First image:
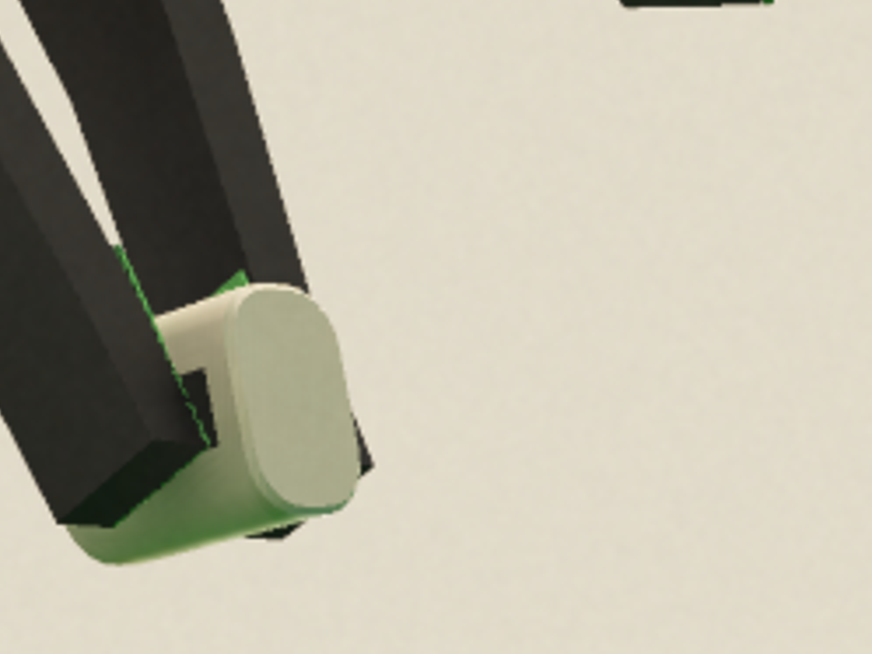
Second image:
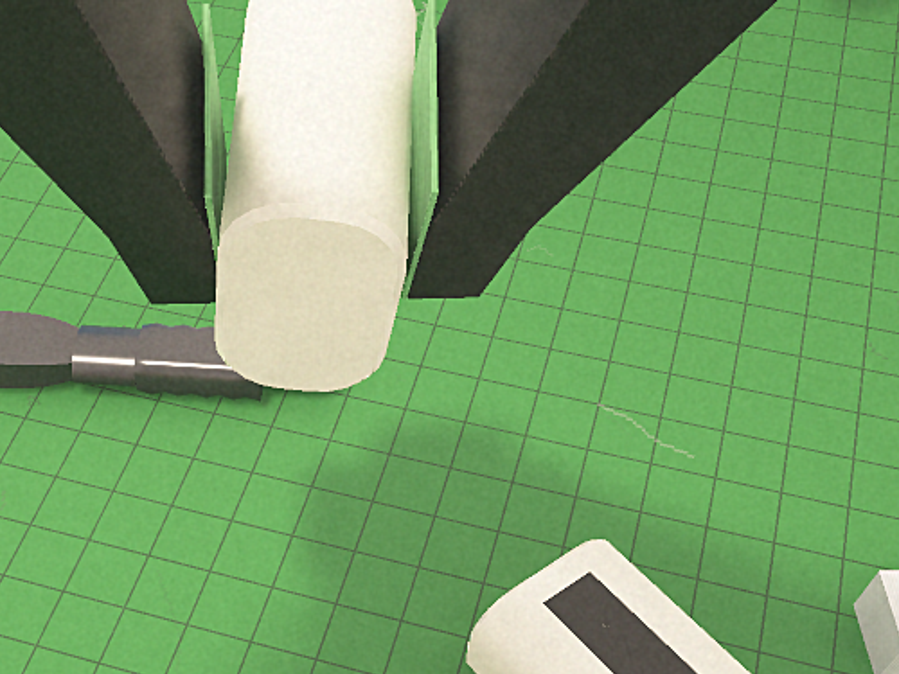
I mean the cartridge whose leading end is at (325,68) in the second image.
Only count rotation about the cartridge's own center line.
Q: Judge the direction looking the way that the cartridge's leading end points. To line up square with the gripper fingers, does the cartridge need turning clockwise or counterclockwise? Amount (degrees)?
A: 5 degrees counterclockwise
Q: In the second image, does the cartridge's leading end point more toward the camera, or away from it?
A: Away
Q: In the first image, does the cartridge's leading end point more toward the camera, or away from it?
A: Toward
